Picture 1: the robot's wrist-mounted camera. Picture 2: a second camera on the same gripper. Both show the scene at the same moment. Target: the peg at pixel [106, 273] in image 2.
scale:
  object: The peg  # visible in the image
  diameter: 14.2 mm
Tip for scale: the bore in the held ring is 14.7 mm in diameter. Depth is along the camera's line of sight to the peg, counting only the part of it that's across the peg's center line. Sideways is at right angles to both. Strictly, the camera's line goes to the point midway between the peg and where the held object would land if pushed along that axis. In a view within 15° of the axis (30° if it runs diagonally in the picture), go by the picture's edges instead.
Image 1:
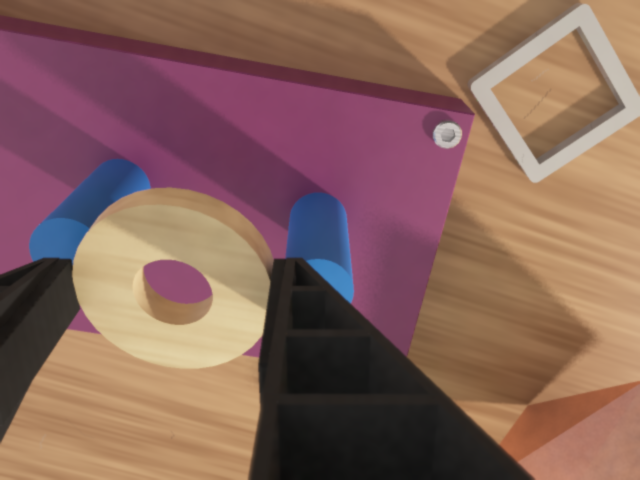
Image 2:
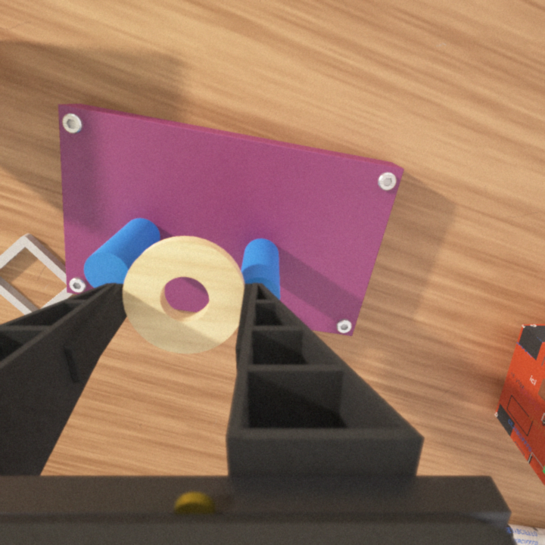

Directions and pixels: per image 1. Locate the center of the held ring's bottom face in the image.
(181, 272)
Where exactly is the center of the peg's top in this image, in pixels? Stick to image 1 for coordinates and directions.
(317, 291)
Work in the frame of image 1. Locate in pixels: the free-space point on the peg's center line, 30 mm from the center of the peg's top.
(317, 385)
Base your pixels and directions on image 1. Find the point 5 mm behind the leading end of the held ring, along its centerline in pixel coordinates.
(174, 288)
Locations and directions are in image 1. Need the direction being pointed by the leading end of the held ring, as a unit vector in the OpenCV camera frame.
[0.06, -0.52, 0.85]
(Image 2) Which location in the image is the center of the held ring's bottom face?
(187, 292)
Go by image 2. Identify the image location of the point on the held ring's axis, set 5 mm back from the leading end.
(185, 297)
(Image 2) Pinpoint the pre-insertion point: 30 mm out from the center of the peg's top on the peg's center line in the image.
(58, 323)
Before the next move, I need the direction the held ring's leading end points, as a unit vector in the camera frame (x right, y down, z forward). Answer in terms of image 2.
[-0.06, -0.30, 0.95]
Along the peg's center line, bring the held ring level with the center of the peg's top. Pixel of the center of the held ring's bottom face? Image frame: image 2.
(189, 288)
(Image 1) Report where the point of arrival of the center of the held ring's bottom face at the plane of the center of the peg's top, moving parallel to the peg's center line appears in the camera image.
(184, 266)
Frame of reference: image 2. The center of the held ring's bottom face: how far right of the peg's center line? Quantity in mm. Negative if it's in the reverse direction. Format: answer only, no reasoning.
24.0
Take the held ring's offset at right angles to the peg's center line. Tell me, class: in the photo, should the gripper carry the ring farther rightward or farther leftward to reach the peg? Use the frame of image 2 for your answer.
It should carry it farther leftward.
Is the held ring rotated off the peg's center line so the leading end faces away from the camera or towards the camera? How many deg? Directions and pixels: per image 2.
7.7 degrees away
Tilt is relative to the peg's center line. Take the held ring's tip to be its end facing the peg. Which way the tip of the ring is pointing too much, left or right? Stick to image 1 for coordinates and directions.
It points too much to the right.
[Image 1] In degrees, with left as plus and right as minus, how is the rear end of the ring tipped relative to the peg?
+1.8°
